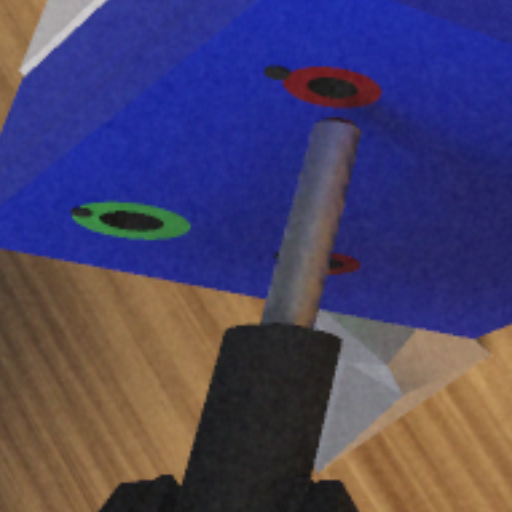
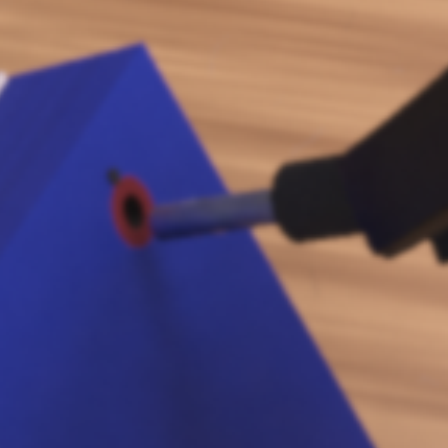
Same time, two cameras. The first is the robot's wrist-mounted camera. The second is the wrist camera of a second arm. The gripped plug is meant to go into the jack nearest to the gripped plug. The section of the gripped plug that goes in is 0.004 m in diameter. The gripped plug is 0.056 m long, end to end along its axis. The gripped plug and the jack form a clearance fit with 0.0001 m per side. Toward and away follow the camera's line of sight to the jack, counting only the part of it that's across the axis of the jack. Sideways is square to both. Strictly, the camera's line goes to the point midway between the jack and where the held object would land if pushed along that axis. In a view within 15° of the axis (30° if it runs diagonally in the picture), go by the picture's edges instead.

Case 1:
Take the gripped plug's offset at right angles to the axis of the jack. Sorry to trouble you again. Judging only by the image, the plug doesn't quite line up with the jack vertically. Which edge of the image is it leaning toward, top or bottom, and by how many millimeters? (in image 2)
Bottom, 1.8 mm
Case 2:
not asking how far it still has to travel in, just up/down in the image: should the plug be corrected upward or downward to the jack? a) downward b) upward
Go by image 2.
b
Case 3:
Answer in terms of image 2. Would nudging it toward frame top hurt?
No
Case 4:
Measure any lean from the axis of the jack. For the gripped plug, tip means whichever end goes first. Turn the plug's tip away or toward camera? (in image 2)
toward
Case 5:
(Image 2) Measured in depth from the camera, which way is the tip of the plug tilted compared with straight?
Away from the camera
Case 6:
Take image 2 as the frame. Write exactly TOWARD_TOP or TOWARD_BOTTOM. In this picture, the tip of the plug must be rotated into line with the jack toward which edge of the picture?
TOWARD_BOTTOM
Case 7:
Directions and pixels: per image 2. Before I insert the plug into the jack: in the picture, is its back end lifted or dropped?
Dropped
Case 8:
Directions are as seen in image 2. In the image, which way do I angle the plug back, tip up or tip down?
Tip down
